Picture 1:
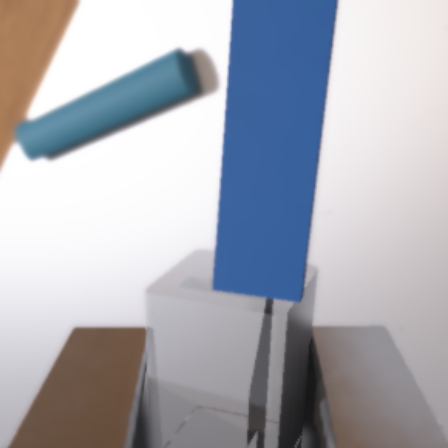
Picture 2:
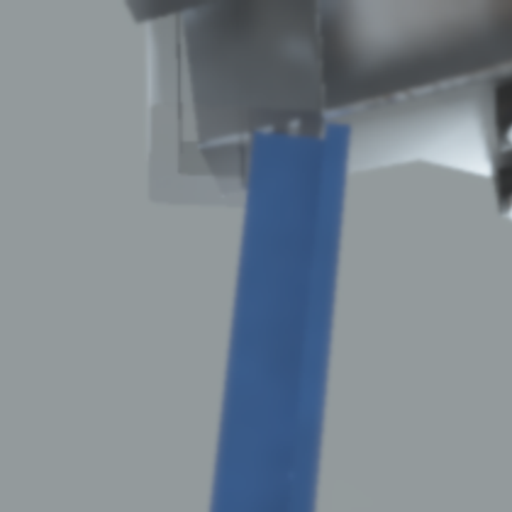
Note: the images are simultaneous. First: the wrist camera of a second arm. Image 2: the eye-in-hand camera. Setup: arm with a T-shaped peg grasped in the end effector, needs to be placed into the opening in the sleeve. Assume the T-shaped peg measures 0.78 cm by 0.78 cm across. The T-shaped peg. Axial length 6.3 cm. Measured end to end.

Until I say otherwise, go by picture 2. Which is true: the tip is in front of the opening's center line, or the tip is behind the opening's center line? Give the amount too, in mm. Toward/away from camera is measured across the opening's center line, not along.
3.8 mm in front

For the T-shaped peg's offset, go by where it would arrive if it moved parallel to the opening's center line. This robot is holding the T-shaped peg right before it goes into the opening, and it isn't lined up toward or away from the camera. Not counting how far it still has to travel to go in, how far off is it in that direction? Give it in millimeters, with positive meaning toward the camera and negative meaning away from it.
+3.8 mm

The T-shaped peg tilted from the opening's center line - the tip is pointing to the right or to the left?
Right

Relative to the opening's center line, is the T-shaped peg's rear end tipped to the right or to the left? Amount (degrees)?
8 degrees left

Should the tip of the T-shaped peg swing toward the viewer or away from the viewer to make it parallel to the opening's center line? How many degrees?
1 degree toward

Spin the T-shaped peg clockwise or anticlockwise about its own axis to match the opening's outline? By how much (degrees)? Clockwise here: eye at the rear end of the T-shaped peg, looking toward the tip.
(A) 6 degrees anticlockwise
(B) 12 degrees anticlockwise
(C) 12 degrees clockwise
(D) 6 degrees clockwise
D

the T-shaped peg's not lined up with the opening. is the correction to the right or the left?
to the left
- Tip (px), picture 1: (264, 286)
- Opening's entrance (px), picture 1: (235, 278)
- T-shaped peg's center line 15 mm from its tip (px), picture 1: (281, 112)
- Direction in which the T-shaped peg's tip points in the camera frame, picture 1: [-0.08, 0.92, 0.37]
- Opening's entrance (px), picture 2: (231, 160)
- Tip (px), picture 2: (300, 150)
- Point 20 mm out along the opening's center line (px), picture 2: (238, 373)
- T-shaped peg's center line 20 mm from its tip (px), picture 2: (277, 369)
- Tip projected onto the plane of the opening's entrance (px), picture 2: (299, 130)
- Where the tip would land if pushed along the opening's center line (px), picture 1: (263, 304)
